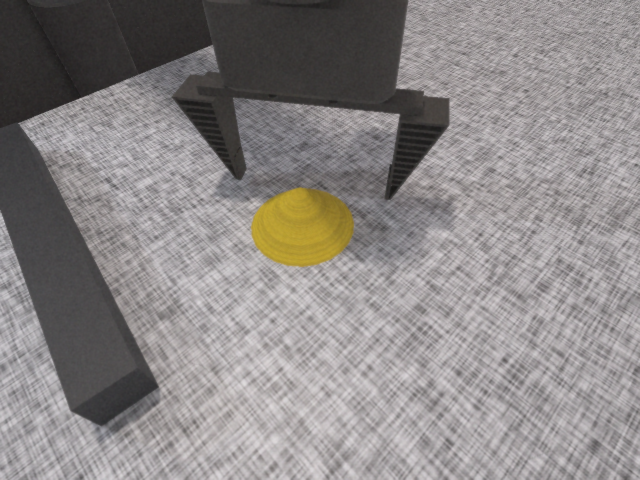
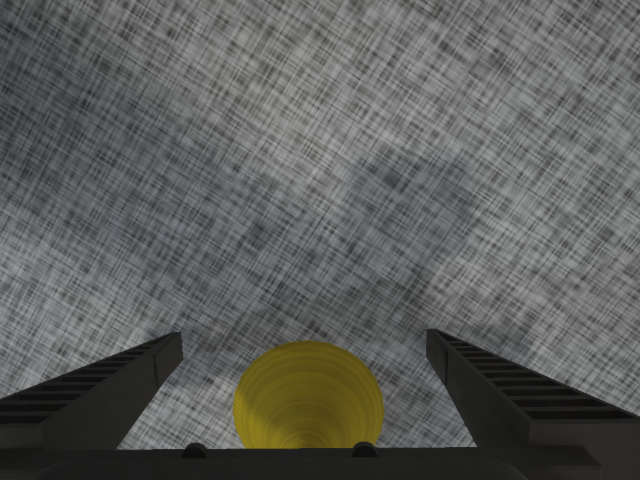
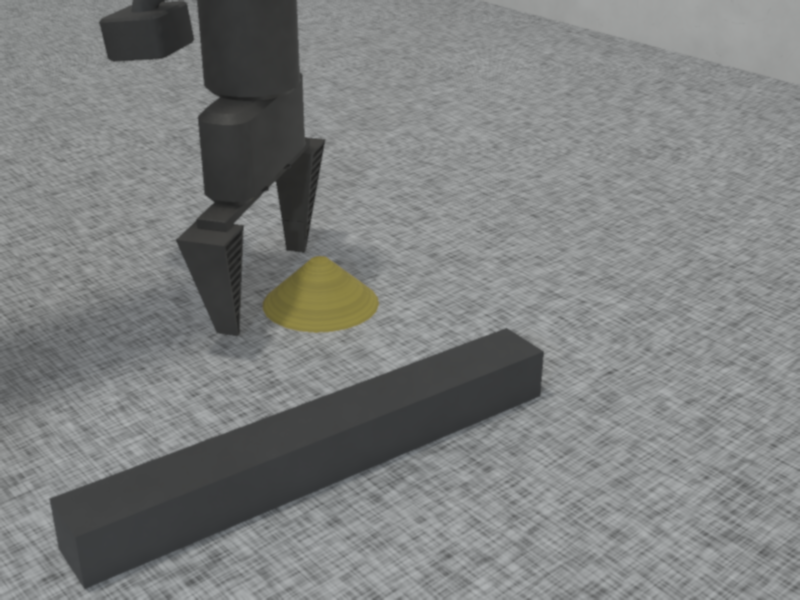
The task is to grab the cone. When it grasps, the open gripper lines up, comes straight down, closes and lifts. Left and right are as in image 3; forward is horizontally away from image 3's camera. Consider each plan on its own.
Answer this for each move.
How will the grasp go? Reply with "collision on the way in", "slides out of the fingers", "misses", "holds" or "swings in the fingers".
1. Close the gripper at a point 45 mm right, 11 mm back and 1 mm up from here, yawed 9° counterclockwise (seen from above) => slides out of the fingers
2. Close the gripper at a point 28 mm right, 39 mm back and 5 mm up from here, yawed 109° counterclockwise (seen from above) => misses
